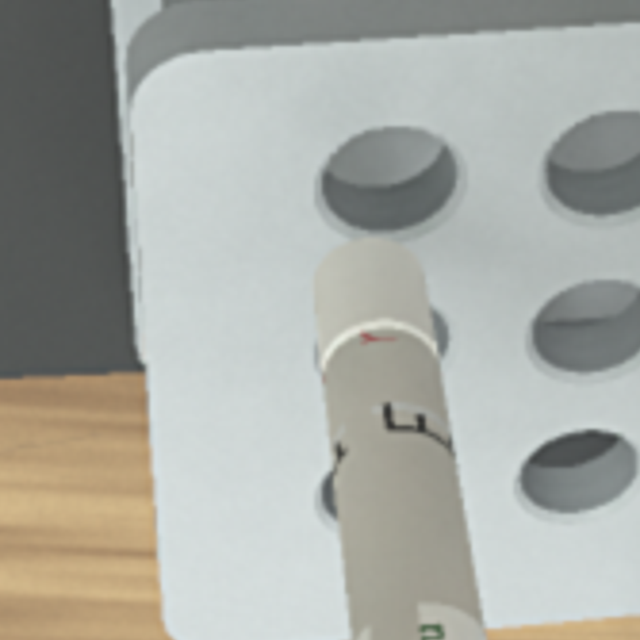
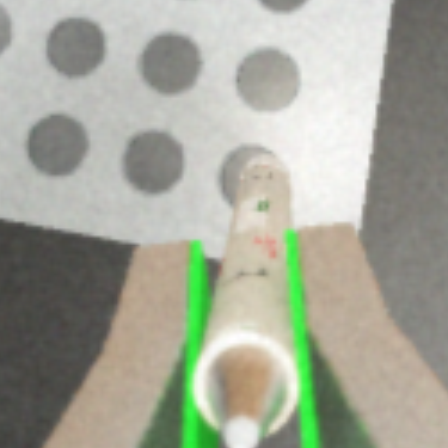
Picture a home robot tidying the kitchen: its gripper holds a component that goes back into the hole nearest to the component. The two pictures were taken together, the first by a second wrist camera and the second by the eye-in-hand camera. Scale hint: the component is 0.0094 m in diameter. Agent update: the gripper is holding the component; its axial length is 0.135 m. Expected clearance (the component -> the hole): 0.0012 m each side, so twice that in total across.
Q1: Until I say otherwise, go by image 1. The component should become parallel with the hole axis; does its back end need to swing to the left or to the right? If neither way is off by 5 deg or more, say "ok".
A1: ok

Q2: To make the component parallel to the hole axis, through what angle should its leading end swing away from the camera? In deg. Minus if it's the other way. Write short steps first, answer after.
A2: If it were straight, the component would be seen about 43° from end-on
It's seen about 35° from end-on
Its back end leans 43 - 35 = 8° nearer to the camera, so its leading end points further from the camera
Final answer: -8

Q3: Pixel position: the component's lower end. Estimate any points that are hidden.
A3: (367, 277)

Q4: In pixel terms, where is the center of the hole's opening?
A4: (390, 186)

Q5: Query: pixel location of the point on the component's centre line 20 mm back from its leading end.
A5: (388, 427)

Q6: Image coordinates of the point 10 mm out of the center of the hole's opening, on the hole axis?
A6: (407, 264)

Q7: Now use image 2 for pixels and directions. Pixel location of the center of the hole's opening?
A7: (251, 179)

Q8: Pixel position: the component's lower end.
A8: (266, 179)

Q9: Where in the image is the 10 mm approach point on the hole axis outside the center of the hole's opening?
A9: (247, 180)

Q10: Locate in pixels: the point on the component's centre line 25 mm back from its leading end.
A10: (264, 203)

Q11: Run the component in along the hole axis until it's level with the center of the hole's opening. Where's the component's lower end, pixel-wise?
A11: (268, 178)

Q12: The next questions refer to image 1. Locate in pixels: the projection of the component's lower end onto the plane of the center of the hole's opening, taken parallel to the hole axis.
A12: (352, 196)

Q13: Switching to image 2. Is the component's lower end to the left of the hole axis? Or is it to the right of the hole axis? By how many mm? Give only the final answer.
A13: 3.4 mm right

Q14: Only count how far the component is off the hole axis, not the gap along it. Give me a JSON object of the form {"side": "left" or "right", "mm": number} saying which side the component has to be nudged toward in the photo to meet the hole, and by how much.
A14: {"side": "left", "mm": 3.4}

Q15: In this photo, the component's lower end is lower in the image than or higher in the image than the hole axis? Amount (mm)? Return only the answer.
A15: 0.3 mm higher

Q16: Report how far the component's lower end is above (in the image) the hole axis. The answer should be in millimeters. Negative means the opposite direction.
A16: +0.3
